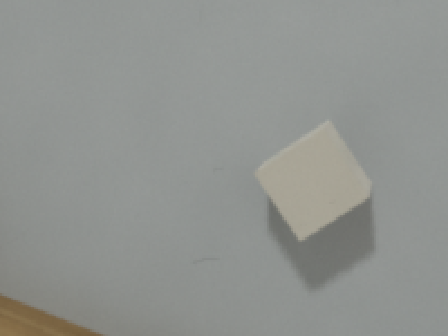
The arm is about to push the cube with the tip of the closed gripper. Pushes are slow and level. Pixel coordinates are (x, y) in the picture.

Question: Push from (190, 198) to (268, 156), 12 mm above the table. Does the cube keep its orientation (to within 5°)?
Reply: No

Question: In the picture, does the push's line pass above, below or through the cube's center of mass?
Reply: Above it

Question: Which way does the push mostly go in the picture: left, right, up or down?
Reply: right
